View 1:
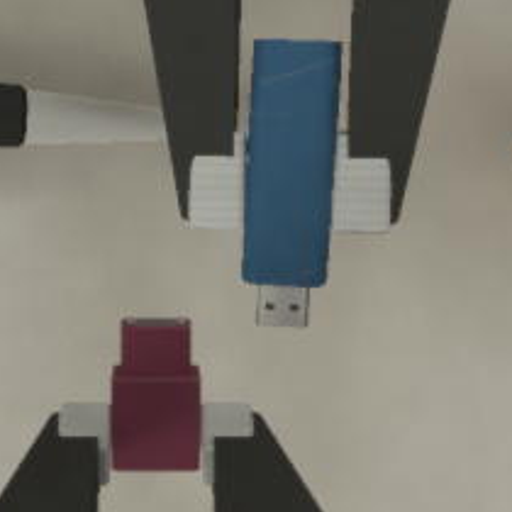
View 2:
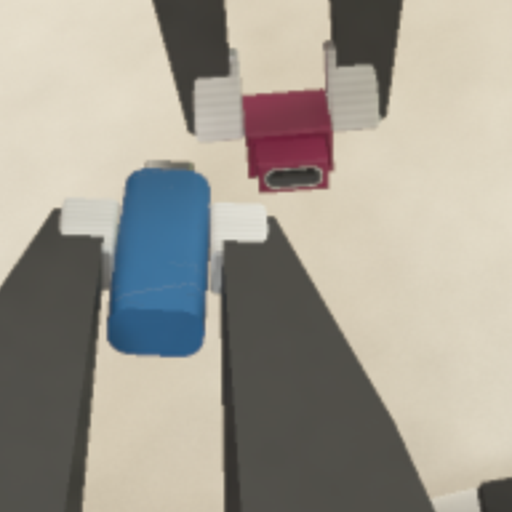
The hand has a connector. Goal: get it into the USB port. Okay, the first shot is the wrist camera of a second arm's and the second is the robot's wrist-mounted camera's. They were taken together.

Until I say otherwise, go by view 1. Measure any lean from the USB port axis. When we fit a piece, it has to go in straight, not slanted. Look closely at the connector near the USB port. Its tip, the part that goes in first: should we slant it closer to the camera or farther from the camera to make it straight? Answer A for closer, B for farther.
B
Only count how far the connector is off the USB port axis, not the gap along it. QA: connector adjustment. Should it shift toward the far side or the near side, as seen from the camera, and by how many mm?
Far side, 3 mm
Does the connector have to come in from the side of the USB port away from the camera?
No
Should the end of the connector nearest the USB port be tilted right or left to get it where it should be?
right
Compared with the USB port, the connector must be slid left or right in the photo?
Left
